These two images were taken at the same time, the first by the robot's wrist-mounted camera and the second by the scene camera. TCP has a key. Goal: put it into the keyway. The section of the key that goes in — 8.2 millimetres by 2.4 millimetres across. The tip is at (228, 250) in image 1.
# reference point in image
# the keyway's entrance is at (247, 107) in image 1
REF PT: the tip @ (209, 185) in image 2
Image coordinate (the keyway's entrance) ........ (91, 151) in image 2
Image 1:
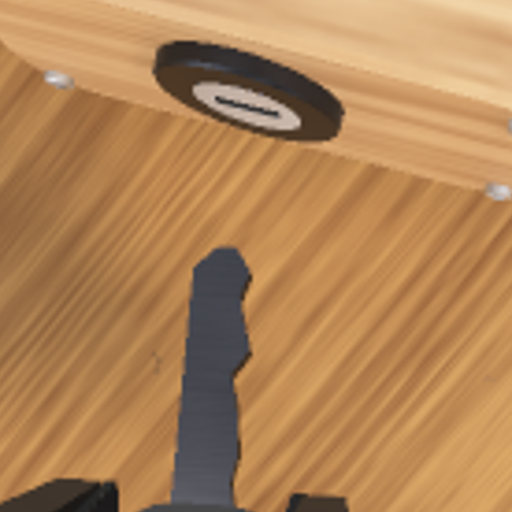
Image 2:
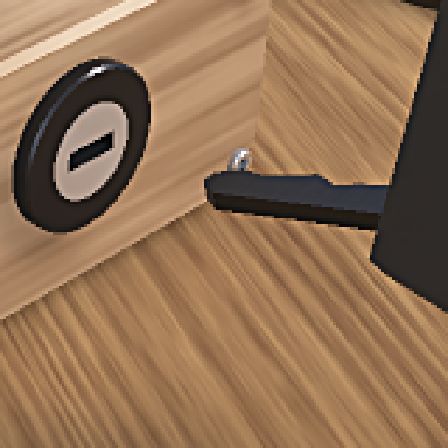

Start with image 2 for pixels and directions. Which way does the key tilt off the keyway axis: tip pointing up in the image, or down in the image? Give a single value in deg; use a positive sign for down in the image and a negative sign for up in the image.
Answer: 17
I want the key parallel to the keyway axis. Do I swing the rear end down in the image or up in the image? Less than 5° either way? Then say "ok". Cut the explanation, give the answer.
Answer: Down
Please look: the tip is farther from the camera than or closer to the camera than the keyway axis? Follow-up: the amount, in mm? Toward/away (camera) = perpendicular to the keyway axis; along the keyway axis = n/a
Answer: Farther, 0.1 mm
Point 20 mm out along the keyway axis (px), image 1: (214, 260)
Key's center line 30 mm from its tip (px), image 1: (207, 478)
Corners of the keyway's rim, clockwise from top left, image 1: (213, 95), (278, 112), (281, 119), (217, 102)
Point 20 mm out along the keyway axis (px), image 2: (206, 211)
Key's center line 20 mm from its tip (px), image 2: (351, 202)
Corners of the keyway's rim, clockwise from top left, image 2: (69, 154), (113, 130), (112, 148), (68, 172)
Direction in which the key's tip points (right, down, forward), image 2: [-0.76, -0.15, 0.64]
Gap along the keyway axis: 18.6 mm
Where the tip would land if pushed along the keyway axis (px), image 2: (102, 130)
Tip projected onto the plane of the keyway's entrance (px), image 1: (260, 105)
